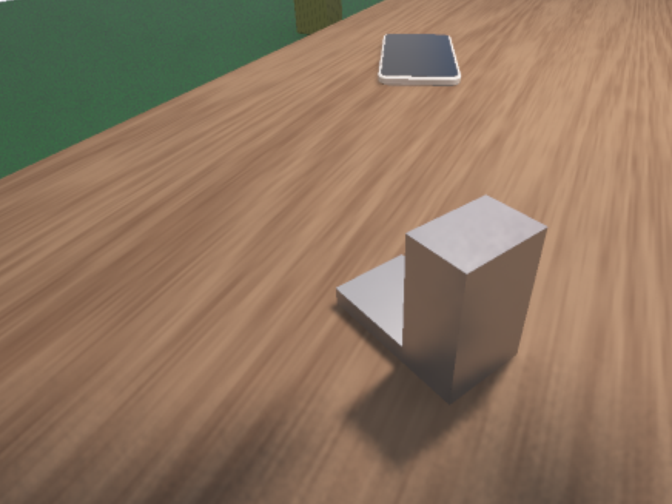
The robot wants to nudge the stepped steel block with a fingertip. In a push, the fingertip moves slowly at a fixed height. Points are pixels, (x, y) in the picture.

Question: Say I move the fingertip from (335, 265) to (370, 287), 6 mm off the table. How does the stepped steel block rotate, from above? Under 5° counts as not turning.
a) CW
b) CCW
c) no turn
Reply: c

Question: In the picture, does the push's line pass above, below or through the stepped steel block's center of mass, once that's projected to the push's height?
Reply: Through it

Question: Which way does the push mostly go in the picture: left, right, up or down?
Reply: right
